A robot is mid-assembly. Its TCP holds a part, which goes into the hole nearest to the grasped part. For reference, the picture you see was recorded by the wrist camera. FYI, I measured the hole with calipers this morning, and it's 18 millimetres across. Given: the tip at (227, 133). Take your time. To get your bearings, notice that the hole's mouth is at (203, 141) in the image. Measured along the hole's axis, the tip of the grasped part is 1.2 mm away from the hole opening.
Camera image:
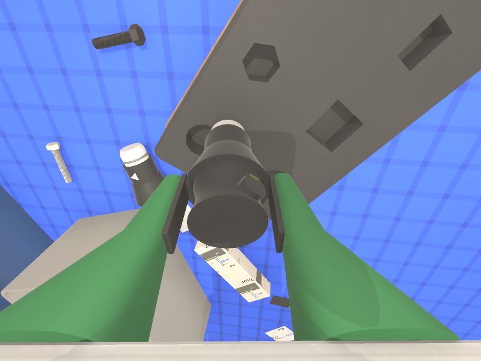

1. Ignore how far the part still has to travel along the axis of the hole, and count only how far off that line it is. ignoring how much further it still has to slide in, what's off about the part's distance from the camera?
it's too close
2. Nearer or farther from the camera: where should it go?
farther
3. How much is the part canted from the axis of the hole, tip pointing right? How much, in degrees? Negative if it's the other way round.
-2
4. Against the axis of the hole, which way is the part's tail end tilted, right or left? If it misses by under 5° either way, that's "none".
none
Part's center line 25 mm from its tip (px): (227, 163)
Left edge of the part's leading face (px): (213, 131)
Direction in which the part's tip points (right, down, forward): [-0.04, -0.63, 0.77]
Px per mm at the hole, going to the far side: 1.8
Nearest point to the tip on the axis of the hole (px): (203, 142)
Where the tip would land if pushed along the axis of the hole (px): (227, 132)
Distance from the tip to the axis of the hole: 13.2 mm
